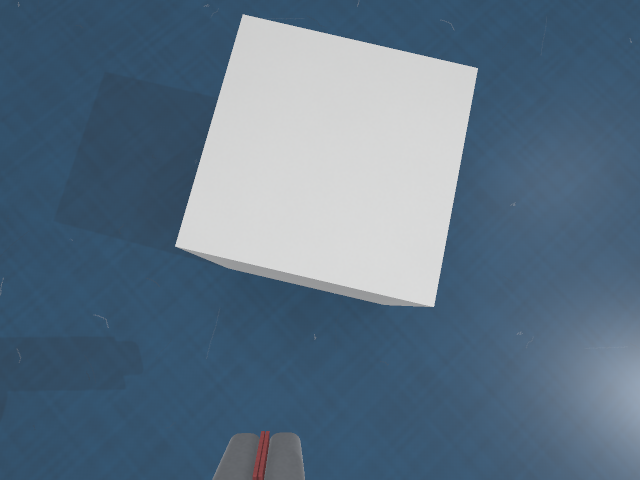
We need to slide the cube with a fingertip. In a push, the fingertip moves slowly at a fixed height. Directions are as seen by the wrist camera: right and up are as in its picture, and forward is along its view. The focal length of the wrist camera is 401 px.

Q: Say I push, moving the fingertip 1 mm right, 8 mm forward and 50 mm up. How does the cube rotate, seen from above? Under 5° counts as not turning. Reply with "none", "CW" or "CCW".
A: CW

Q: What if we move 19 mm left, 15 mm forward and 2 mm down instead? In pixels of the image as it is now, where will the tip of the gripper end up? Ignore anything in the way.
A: [202, 430]

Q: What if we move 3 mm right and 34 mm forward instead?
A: [291, 395]
